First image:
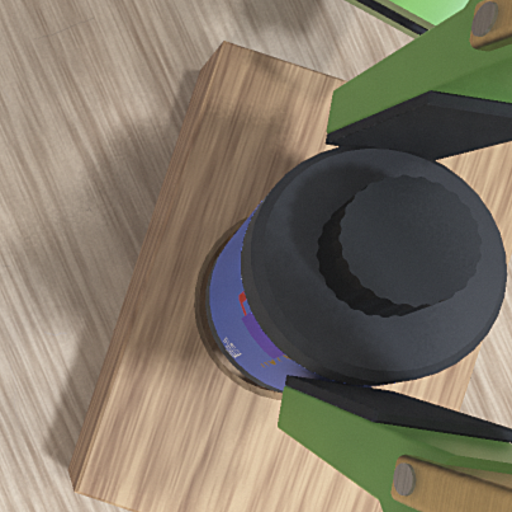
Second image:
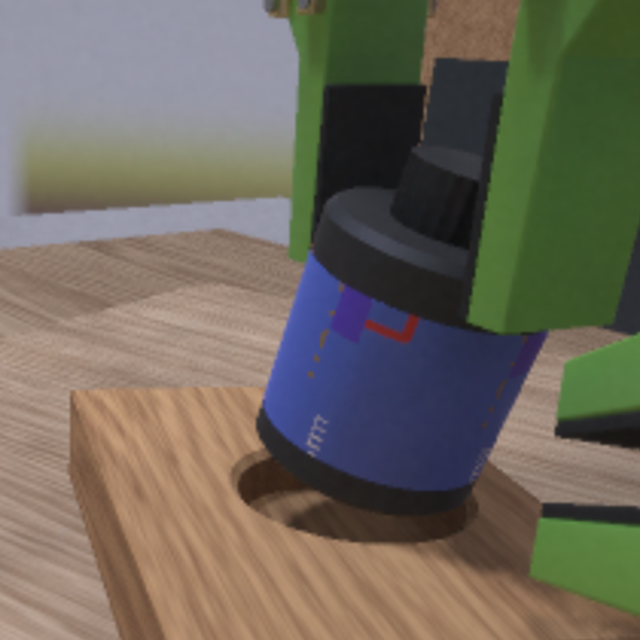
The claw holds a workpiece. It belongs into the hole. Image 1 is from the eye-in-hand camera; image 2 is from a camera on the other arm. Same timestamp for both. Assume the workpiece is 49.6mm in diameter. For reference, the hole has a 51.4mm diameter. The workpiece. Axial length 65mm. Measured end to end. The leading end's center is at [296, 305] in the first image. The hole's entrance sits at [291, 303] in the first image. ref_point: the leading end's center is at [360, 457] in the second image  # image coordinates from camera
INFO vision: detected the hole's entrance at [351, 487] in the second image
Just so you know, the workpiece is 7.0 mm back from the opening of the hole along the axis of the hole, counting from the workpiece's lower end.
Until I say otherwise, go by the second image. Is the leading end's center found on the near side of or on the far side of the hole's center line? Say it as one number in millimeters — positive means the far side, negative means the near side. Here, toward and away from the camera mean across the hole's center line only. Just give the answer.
1.4

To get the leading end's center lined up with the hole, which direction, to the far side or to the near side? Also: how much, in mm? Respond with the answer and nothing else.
Near side, 1.4 mm

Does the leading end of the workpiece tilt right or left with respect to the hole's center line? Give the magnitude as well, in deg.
Left, 11.0°

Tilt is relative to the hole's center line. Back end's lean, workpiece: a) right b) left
a

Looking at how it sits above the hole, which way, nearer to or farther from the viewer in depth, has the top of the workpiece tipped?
Toward the viewer
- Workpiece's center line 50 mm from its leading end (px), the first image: [374, 259]
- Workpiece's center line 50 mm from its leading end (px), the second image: [445, 243]
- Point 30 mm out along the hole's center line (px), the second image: [372, 359]
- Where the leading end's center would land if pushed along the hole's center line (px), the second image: [355, 485]
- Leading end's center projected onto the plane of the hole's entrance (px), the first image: [286, 305]
